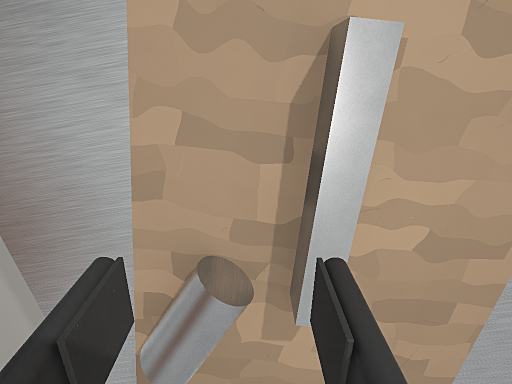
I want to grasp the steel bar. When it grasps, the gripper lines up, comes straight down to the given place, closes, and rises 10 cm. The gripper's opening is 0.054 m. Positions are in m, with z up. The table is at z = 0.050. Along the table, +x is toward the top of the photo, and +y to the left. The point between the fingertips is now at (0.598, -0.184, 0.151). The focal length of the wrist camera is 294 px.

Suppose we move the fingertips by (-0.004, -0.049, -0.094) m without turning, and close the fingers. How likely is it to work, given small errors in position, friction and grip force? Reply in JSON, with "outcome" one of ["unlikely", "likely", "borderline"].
{"outcome": "likely"}

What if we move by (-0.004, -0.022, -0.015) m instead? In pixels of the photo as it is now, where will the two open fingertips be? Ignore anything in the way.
(212, 270) and (367, 270)

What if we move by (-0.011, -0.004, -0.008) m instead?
(157, 299) and (318, 299)

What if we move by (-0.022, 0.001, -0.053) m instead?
(177, 252) and (287, 253)
